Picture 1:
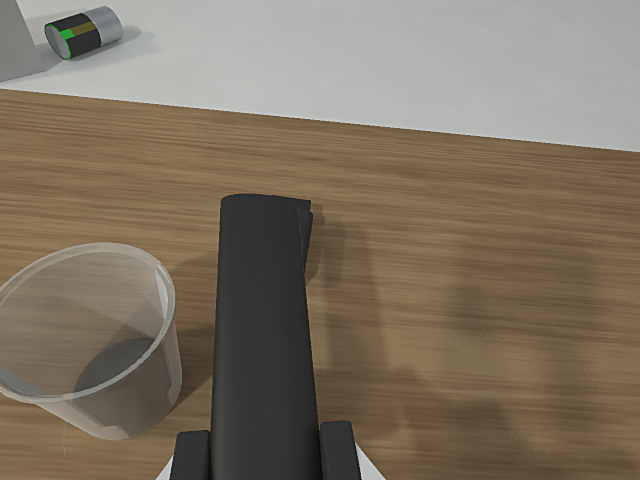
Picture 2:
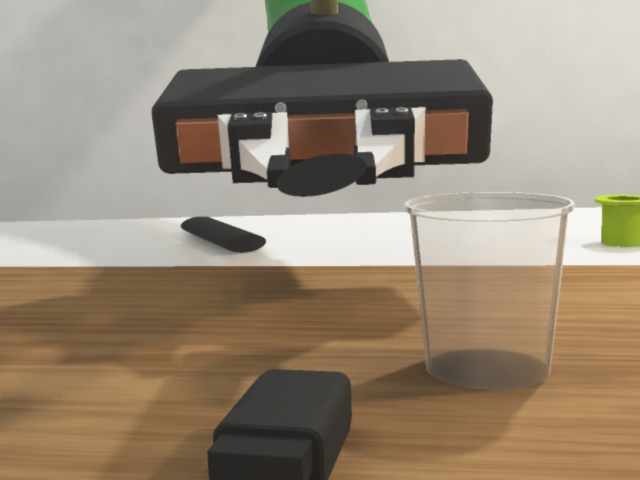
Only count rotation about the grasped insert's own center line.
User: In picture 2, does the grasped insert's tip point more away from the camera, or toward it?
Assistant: toward

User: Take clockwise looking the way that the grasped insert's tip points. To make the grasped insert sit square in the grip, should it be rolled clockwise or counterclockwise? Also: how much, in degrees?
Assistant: counterclockwise, 11°
